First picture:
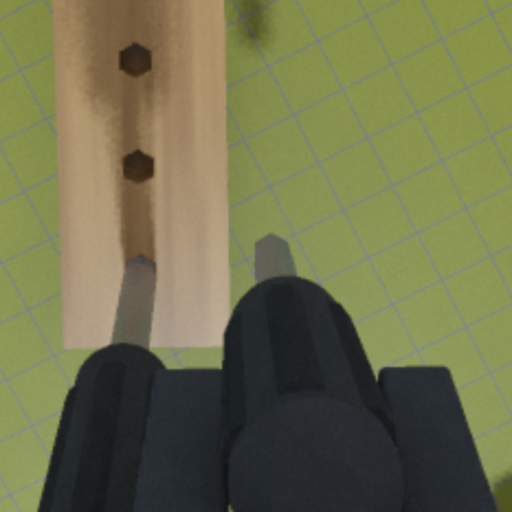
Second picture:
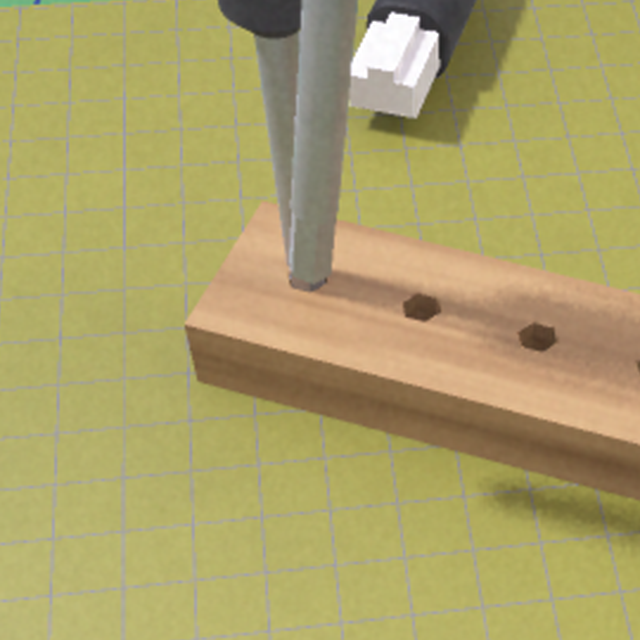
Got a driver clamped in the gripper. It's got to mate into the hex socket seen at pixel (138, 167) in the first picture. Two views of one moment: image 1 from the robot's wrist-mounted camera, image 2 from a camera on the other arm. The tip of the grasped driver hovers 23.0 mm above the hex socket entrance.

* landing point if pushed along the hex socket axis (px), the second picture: (325, 396)
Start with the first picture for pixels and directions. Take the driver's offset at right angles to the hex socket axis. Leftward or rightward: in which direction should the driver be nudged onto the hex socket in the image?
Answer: Leftward
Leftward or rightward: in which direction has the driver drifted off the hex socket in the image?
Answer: Rightward
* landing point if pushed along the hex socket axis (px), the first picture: (264, 204)
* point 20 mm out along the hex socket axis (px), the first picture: (130, 204)
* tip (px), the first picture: (271, 251)
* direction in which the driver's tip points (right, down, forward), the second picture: [-0.18, 0.52, 0.84]
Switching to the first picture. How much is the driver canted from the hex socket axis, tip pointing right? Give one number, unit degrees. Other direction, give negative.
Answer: 1
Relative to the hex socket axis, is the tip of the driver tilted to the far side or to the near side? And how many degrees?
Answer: far side, 9°
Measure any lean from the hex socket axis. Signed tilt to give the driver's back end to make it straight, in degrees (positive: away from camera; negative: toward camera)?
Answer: +9°
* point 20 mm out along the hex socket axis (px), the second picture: (417, 195)
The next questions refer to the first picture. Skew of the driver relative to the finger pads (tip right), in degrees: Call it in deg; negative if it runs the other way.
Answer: 1
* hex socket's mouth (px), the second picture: (421, 306)
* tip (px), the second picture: (309, 269)
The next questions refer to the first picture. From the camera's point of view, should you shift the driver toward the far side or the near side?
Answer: The near side
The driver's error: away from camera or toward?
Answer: Away from the camera.
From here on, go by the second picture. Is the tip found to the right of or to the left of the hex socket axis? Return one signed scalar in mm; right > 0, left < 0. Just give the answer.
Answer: -14.1
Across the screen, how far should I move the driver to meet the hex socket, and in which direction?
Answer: 14.1 mm to the right
